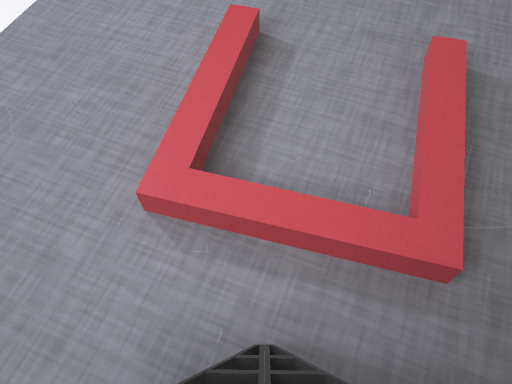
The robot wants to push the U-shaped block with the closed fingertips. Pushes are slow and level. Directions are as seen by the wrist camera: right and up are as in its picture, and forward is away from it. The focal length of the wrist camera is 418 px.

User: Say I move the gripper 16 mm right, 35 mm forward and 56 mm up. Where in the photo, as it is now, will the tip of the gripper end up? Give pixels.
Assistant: (299, 188)

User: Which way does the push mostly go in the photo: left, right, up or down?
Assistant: up

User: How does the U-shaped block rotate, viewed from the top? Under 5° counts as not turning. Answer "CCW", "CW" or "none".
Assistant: none

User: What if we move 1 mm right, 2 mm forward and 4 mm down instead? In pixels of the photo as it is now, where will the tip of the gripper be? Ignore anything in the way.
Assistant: (267, 360)
